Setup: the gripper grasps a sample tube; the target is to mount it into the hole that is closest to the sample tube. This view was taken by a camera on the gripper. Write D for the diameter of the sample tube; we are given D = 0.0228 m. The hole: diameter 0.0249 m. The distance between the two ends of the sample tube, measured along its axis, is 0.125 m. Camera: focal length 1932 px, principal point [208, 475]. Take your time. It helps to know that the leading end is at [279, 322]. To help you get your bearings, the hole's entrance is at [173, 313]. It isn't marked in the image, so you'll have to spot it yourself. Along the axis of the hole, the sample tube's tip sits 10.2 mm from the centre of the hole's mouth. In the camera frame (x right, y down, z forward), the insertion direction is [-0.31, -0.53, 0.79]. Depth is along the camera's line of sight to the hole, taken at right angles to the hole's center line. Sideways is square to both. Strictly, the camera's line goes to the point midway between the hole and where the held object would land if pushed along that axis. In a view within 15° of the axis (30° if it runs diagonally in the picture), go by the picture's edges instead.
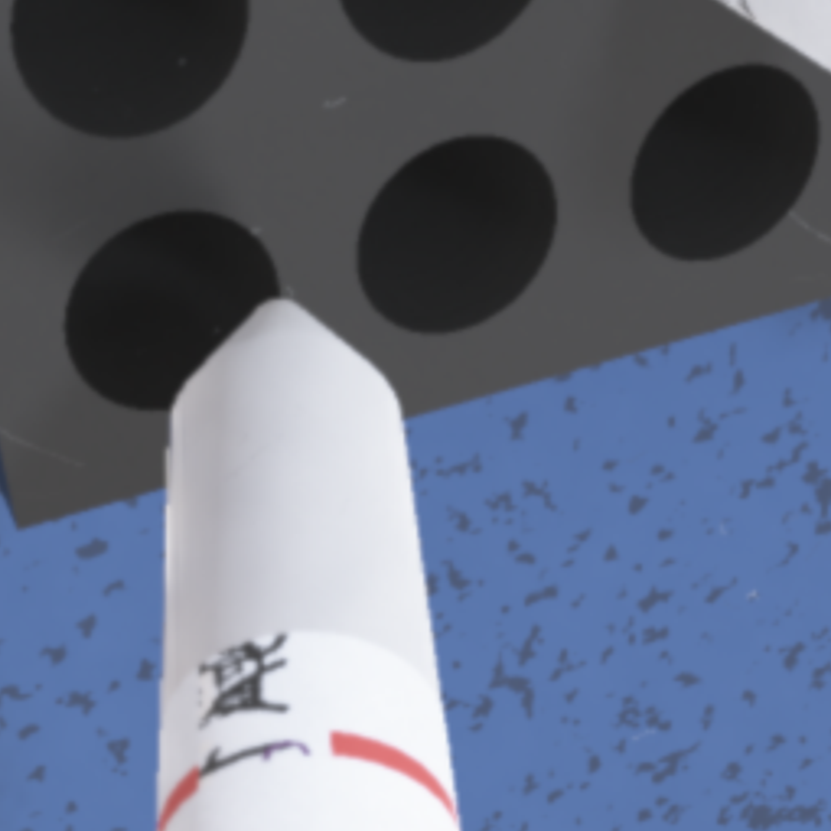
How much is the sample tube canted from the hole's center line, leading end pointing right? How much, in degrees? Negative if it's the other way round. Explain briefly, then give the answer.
Leading end at [279, 322]
50 mm back along its center line: [296, 635]
If it were straight, that would be at [478, 593]
The difference has a component of 173.7 px left
At about 11.66 px/mm, that's 173.7 / 11.66 = 14.9 mm
Its rear end leans asin(14.9 / 50) = 17° that way, so its leading end points right
Answer: +17
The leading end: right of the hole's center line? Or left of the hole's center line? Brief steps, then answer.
Leading end at [279, 322], hole at [173, 313]
Gap along the axis ≈ 10.2 mm
Pushed straight in, it lands at [247, 279]
Its miss has a component of 80.4 px right
Scale that way ≈ 9.07 px/mm
Offset = 80.4 / 9.07 = 8.9 mm
Answer: right
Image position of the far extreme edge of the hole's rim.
[226, 387]
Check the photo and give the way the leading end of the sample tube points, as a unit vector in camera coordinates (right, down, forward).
[0.00, -0.60, 0.80]
